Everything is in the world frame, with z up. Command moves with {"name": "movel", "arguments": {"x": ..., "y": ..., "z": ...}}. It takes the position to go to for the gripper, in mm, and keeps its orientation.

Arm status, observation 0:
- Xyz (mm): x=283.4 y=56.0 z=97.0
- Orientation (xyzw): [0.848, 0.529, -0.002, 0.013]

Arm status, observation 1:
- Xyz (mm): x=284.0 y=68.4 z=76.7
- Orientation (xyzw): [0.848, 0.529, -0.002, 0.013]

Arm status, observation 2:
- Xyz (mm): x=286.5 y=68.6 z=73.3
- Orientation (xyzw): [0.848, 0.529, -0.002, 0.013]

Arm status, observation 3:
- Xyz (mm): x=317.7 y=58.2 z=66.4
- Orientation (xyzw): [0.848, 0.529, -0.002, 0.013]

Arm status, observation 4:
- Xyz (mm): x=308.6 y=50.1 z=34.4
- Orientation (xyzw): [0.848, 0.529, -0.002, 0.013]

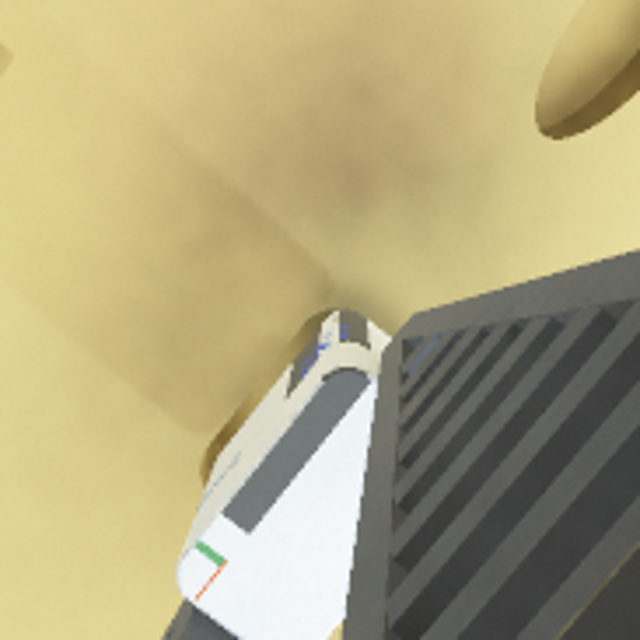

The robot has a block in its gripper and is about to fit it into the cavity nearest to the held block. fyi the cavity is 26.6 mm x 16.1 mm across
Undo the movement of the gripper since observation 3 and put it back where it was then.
{"name": "movel", "arguments": {"x": 317.7, "y": 58.2, "z": 66.4}}
